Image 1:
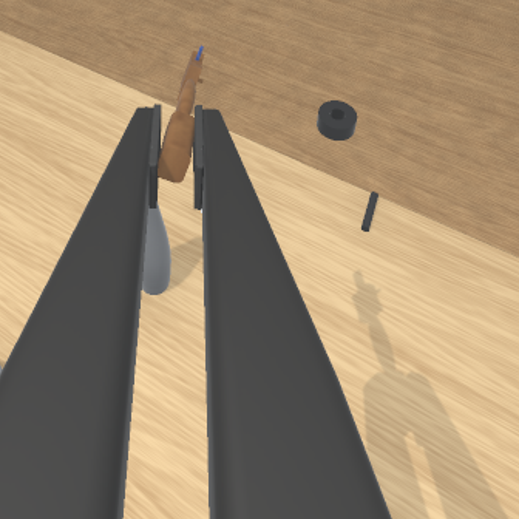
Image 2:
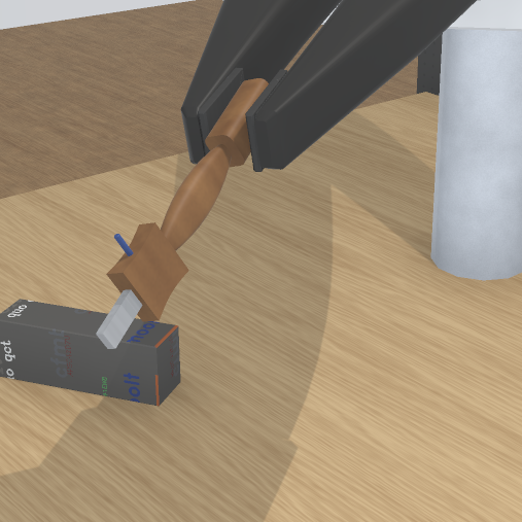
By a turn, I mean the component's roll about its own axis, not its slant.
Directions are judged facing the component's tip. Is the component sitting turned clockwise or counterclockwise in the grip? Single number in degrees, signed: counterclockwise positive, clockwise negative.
+18

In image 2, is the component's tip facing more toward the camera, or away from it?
toward

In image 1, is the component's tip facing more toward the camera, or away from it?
away

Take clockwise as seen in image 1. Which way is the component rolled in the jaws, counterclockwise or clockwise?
clockwise

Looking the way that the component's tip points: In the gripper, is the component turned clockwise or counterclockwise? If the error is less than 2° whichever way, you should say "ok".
clockwise
